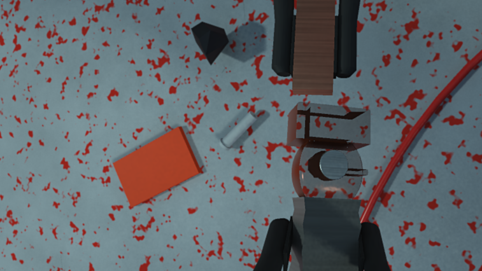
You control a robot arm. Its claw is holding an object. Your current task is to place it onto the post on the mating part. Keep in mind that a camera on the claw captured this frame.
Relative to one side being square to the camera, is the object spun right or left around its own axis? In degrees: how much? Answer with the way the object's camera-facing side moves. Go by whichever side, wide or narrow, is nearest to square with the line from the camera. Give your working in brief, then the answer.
Across its leading end, its midline runs from (292, 107) to (361, 114)
Square to the camera, that would run from (292, 110) to (363, 112)
So it's rolled about 17° right
Answer: right, 17 degrees

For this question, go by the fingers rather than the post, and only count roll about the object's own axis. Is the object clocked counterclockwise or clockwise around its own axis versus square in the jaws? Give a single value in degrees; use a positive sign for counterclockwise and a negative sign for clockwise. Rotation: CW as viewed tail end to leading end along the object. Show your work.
Across its leading end, its midline runs from (292, 107) to (361, 114)
Square in the fingers, that would run from (292, 110) to (363, 112)
So it's rolled about 17° clockwise
Answer: -17

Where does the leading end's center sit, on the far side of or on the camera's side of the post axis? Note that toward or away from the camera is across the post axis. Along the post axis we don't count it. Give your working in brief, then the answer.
Leading end at (327, 111), post at (312, 92)
Gap along the axis ≈ 5.4 mm
Pushed straight on, it lands at (328, 94)
Its miss has a component of 1.8 px away from the camera
Scale that way ≈ 0.96 px/mm
Offset = 1.8 / 0.96 = 1.9 mm
Answer: far side

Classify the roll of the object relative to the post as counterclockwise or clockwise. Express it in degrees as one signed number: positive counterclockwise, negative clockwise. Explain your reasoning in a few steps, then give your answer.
Across its leading end, its midline runs from (292, 107) to (361, 114)
Matched to the post, that would run from (292, 110) to (363, 112)
So it's rolled about 17° clockwise
Answer: -17
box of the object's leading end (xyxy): [287, 101, 371, 120]
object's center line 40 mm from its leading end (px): (323, 250)
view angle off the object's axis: 76 degrees
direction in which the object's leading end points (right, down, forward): [0.04, -0.97, 0.25]
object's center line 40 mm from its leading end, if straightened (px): (323, 250)
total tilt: 0 degrees
